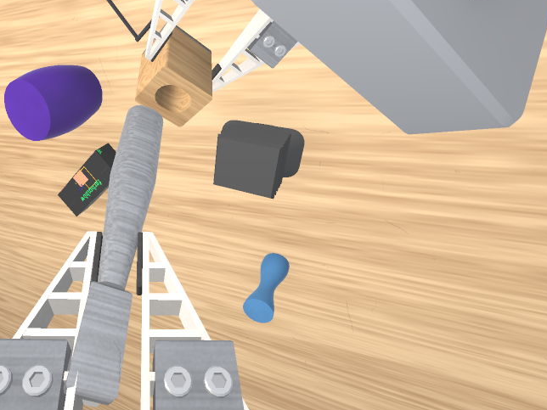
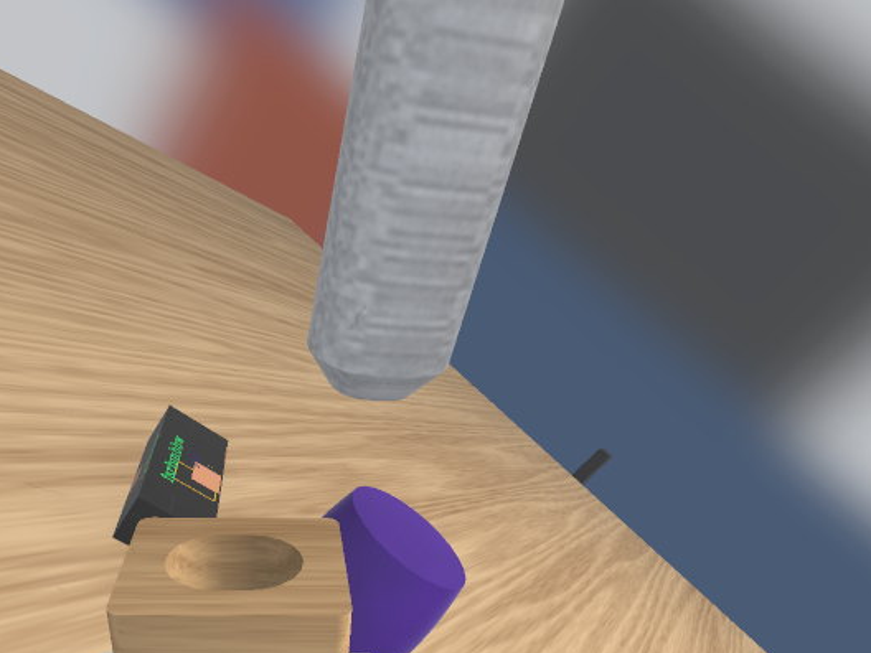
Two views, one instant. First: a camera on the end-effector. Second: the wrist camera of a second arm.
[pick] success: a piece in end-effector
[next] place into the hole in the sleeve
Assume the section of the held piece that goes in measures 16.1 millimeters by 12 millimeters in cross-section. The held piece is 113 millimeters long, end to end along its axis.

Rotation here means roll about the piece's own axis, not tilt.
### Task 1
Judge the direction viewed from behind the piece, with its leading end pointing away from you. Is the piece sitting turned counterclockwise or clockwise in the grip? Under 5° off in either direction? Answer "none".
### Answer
clockwise
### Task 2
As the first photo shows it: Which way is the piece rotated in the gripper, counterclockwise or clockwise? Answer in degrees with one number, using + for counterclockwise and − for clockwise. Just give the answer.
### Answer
-21
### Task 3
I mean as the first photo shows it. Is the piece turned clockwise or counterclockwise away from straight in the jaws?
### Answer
clockwise
